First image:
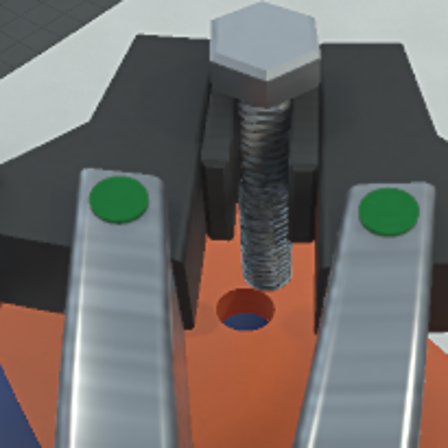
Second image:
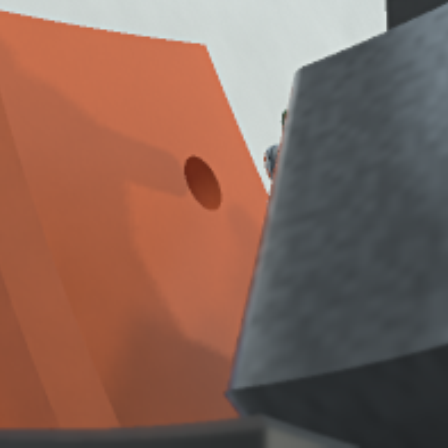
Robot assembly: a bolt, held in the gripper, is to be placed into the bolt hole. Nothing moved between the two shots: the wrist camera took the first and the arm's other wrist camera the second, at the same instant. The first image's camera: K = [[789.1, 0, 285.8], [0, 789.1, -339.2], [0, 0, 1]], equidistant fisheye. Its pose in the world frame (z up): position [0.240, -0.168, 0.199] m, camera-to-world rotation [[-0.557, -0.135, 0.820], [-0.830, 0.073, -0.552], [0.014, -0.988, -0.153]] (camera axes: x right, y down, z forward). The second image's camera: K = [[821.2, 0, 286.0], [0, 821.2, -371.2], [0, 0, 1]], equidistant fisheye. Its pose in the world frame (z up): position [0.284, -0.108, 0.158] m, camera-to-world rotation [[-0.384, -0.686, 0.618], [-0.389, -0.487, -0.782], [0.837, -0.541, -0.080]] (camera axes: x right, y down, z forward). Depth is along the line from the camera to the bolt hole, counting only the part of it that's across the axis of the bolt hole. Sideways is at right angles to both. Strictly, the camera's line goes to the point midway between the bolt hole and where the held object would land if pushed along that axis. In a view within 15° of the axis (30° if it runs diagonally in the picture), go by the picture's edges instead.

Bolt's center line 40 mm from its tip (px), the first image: (264, 44)
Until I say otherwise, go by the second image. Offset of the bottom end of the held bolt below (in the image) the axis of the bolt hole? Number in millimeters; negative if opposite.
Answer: 1.8
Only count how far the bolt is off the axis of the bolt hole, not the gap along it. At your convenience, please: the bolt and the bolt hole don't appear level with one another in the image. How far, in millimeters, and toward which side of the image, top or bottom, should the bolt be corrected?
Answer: Toward the top, 1.8 mm
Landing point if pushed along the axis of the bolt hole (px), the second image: (216, 193)
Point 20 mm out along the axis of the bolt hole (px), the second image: (350, 120)
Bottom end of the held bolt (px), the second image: (277, 169)
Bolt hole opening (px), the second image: (203, 183)
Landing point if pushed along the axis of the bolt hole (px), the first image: (266, 310)
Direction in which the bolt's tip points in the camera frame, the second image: [-0.84, 0.51, 0.18]
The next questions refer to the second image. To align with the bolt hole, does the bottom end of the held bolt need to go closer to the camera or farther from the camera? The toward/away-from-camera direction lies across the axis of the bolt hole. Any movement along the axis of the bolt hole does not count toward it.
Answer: Closer
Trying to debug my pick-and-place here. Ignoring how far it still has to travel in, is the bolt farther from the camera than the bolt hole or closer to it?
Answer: Farther
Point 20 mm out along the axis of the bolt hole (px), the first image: (242, 215)
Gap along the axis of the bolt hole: 8.6 mm
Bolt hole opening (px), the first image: (245, 309)
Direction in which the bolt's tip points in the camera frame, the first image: [-0.01, 0.97, 0.25]
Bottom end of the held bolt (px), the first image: (266, 273)
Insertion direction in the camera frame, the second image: [-0.84, 0.54, 0.08]
